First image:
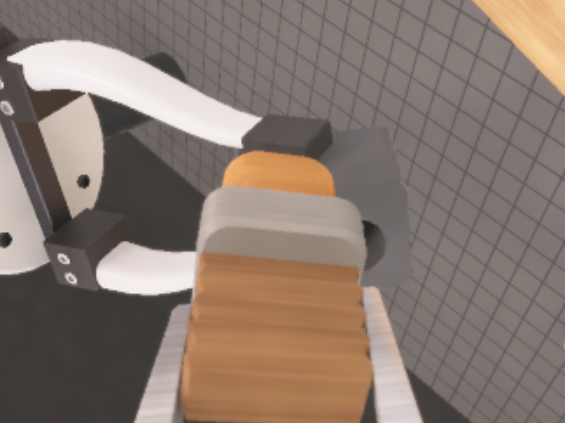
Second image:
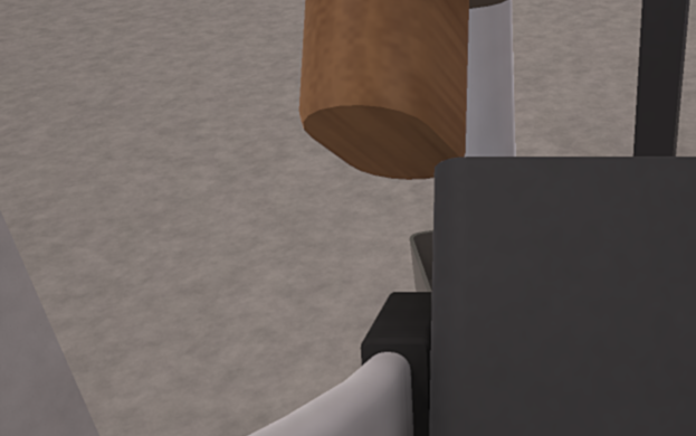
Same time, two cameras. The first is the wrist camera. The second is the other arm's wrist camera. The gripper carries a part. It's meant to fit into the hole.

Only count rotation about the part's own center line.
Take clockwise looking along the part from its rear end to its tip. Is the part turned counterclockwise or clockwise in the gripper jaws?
Clockwise

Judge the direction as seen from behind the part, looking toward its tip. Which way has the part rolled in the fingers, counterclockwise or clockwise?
Clockwise

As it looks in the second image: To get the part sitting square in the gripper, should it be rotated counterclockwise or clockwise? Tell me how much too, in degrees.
13.4 degrees clockwise

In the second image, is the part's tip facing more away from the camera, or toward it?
Toward
